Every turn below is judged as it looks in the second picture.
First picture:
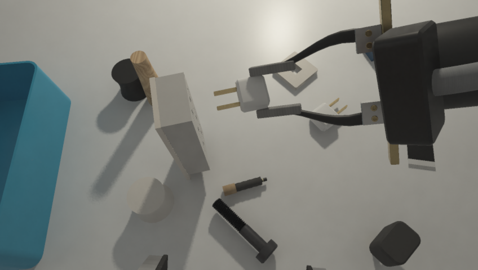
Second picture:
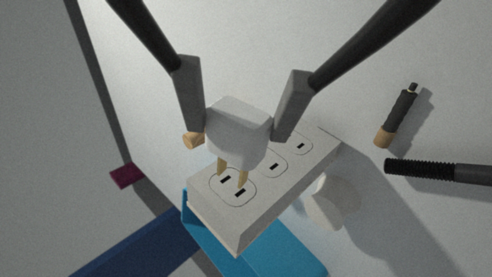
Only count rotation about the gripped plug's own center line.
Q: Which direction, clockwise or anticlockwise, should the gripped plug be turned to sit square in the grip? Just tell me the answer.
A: anticlockwise
